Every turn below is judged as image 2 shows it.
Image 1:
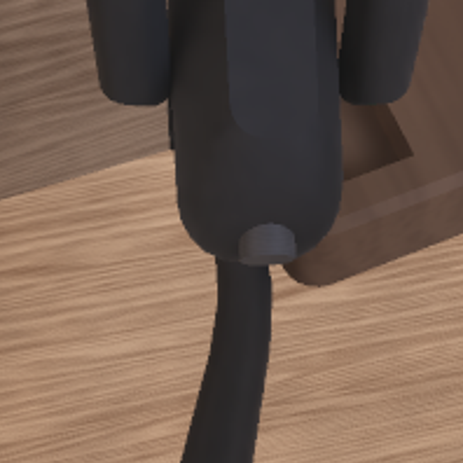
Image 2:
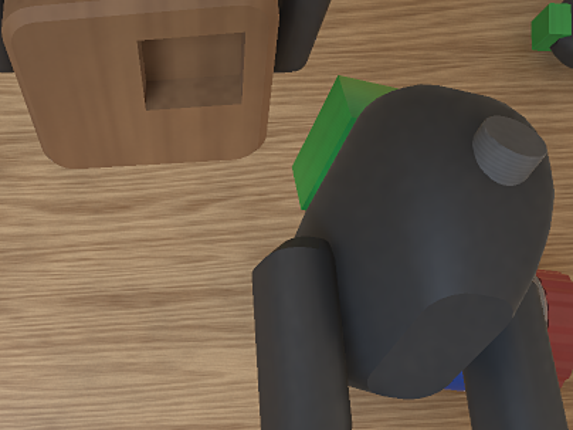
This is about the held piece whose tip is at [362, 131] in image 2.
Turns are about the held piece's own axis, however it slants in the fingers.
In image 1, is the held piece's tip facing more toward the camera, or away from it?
Away
